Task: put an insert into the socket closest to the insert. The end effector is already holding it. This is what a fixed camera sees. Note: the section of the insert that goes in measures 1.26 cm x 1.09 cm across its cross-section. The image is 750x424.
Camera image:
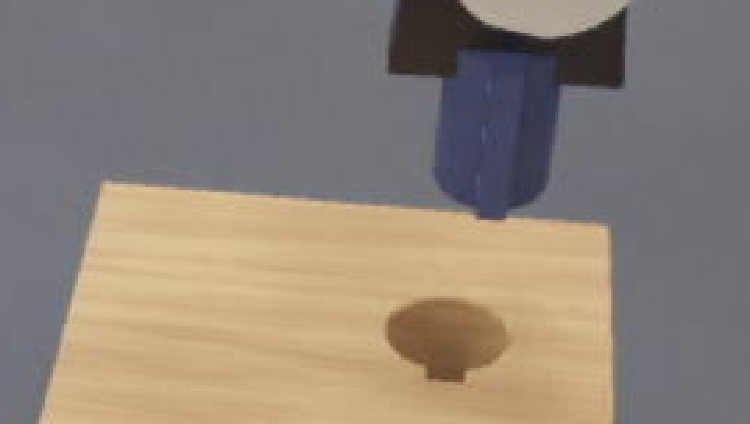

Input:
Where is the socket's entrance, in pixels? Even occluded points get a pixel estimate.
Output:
[447, 333]
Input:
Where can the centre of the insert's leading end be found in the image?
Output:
[489, 178]
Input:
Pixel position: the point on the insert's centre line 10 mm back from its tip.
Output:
[501, 88]
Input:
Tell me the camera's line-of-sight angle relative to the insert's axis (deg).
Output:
56°
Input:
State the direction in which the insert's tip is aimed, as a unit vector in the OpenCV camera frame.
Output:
[-0.01, 0.76, 0.66]
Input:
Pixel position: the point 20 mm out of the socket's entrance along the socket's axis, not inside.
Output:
[468, 153]
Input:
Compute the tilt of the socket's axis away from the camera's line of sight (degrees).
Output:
55°
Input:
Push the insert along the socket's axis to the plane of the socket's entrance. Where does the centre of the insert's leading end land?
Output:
[475, 297]
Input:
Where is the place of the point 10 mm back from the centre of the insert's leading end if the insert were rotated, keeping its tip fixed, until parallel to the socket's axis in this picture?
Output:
[501, 85]
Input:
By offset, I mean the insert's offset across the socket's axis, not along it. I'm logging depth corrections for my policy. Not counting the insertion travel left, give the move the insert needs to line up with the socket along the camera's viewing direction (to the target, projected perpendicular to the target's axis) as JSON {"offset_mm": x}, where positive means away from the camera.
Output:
{"offset_mm": -6.5}
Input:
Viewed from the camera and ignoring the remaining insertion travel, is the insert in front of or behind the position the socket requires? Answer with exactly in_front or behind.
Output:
behind
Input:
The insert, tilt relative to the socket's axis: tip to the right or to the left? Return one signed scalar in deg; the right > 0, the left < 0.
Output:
0
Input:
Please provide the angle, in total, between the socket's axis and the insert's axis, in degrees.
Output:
3°
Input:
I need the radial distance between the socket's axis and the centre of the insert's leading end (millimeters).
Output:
6.9 mm
